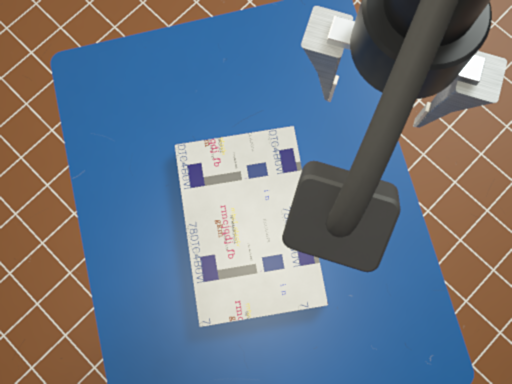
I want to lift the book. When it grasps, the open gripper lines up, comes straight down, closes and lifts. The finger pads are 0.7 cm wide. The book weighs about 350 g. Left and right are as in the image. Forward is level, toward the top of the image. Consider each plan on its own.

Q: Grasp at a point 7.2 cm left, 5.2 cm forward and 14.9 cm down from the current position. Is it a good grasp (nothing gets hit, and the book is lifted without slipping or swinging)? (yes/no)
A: no

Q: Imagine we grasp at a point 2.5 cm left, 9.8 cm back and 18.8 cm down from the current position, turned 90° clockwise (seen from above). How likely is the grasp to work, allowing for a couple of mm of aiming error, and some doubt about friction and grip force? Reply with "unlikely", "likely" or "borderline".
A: unlikely

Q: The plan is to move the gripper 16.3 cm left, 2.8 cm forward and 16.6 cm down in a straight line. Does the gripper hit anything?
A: Yes
